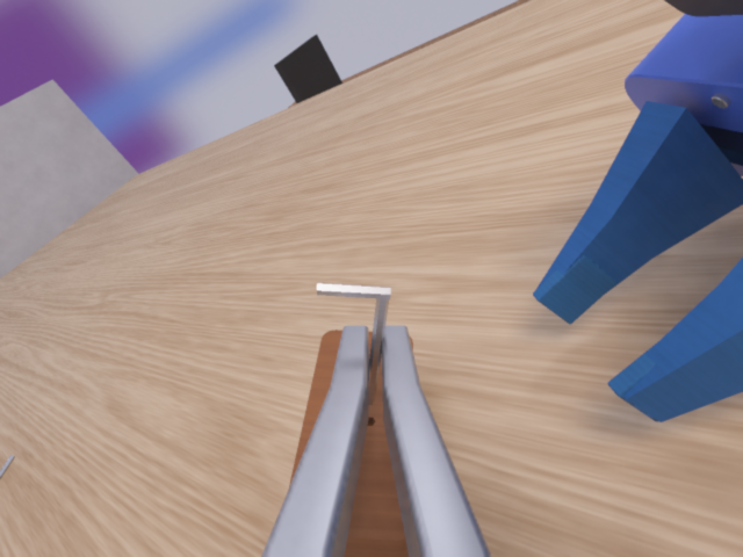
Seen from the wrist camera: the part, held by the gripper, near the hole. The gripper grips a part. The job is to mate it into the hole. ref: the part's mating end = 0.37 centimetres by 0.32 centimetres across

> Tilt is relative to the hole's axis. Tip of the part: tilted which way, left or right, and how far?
5° to the left

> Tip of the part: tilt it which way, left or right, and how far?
5° to the right

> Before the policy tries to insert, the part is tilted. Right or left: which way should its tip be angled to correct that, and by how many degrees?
Right, 5 degrees

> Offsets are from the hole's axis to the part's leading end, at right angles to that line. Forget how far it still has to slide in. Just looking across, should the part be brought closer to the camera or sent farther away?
closer
